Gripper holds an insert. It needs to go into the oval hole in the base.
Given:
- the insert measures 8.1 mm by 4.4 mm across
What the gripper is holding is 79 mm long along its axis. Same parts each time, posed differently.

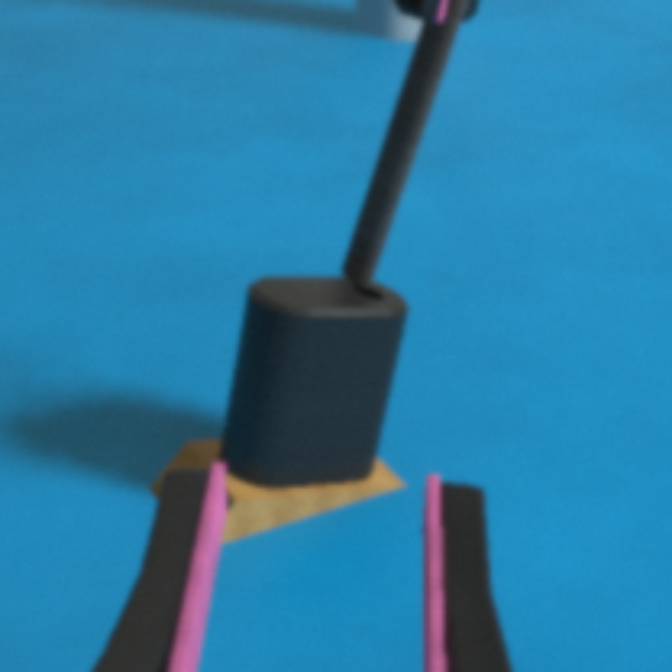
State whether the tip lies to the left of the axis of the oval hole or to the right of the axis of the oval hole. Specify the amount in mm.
left, 3.2 mm
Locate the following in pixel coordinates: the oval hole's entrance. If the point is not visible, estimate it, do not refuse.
[368, 292]
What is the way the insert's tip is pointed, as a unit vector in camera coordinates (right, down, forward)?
[-0.30, 0.87, 0.39]

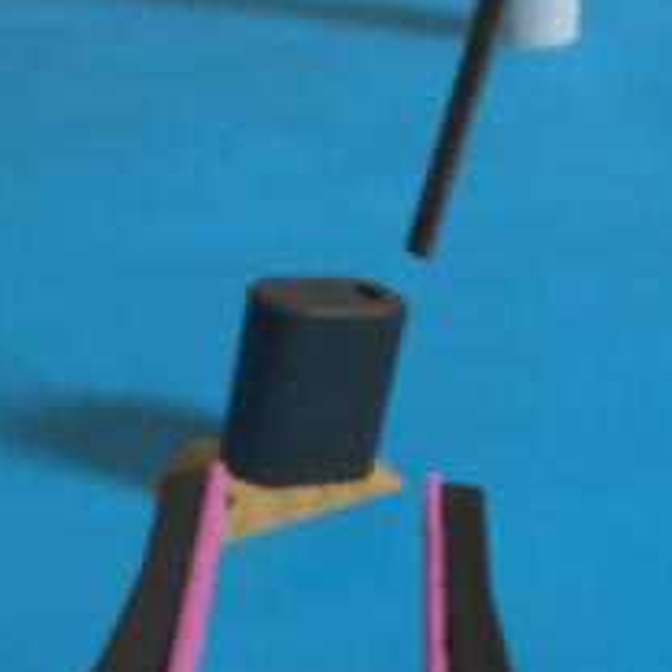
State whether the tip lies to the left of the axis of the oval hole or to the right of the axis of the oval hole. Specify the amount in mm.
right, 7.8 mm
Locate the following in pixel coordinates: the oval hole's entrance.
[368, 292]
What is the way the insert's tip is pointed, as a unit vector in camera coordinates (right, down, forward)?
[-0.27, 0.92, 0.28]

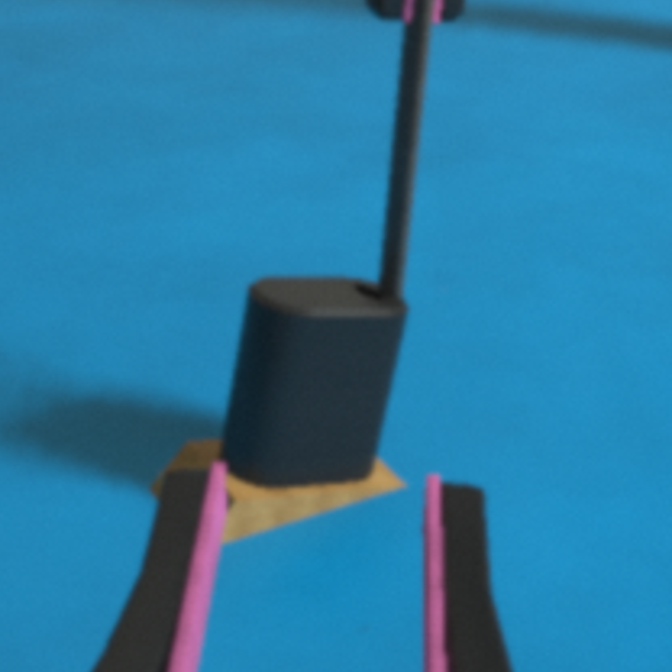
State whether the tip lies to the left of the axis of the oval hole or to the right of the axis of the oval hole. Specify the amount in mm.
right, 4.3 mm
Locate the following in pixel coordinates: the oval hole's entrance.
[368, 292]
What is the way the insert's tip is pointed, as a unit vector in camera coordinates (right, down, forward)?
[-0.09, 0.92, 0.39]

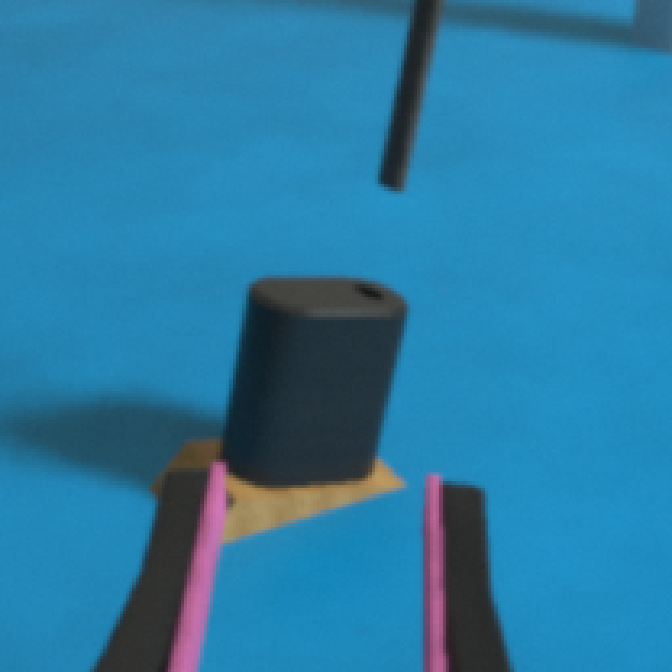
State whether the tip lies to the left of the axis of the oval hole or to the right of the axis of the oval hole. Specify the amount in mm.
0.0 mm
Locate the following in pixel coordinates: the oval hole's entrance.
[368, 292]
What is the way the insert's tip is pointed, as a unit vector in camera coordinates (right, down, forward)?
[-0.19, 0.92, 0.33]

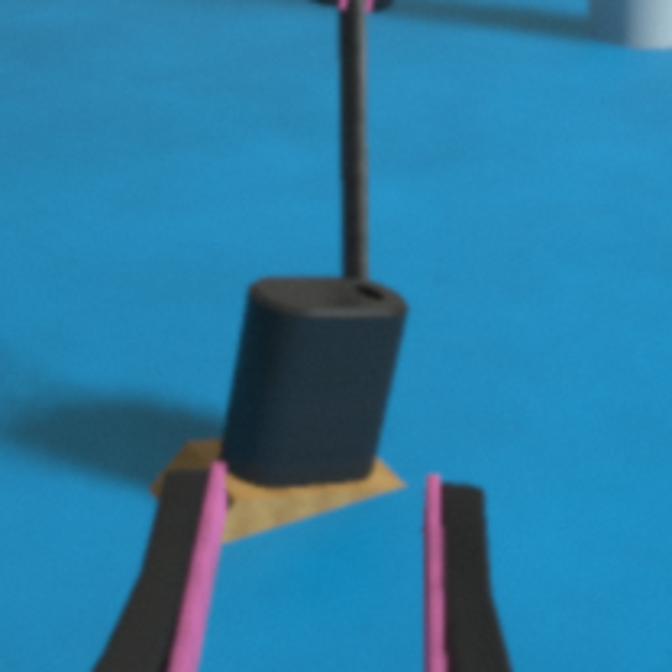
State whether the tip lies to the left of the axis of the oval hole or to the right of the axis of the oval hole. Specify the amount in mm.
left, 3.2 mm
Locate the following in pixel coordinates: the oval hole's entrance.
[368, 292]
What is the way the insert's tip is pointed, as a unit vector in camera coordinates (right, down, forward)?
[0.01, 1.00, 0.03]

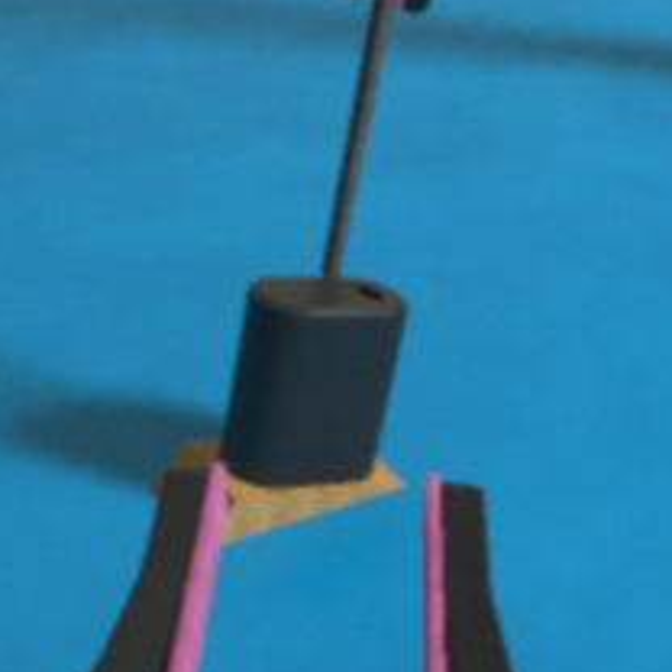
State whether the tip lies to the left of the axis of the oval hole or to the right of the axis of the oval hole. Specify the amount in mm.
left, 8.4 mm
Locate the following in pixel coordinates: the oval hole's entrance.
[368, 292]
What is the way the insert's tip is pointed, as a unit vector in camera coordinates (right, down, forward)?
[-0.19, 0.92, 0.33]

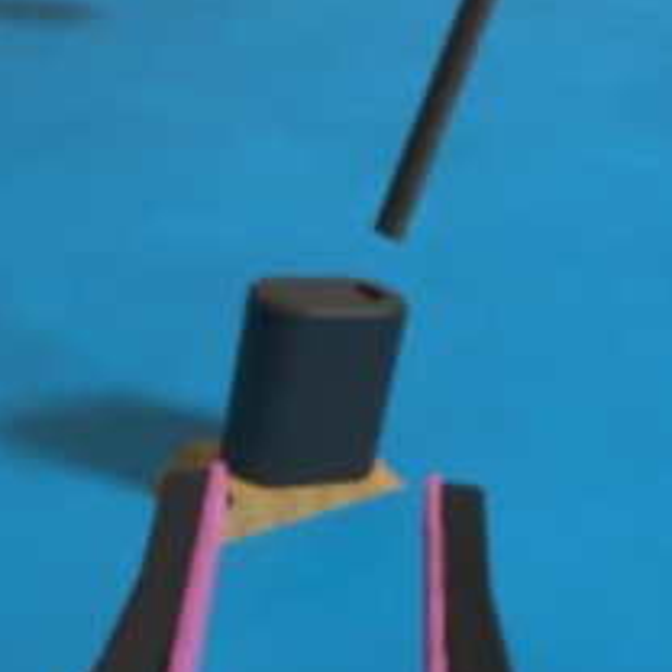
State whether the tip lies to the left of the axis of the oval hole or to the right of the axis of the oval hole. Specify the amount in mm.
right, 1.4 mm
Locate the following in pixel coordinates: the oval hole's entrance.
[368, 292]
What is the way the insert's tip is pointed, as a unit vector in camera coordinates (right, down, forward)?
[-0.36, 0.91, 0.19]

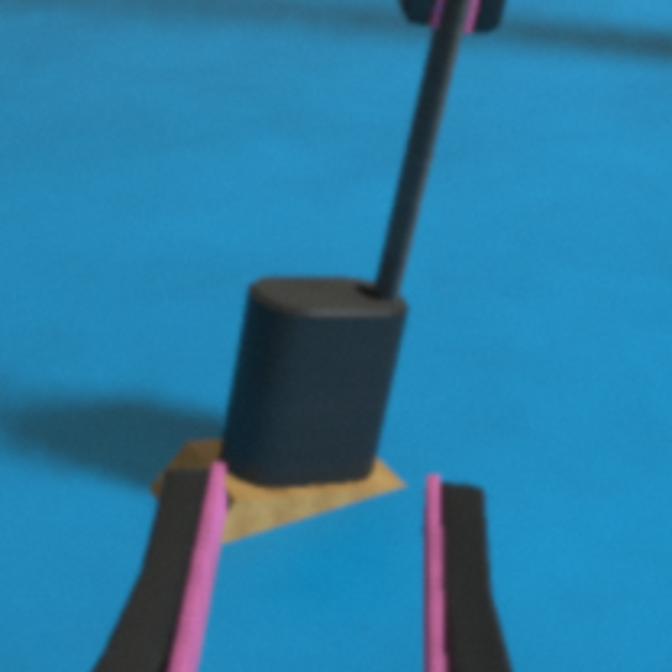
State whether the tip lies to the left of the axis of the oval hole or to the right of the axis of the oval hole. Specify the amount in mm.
right, 3.4 mm
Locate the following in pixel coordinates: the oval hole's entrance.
[368, 292]
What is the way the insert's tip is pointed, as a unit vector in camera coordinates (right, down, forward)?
[-0.19, 0.84, 0.50]
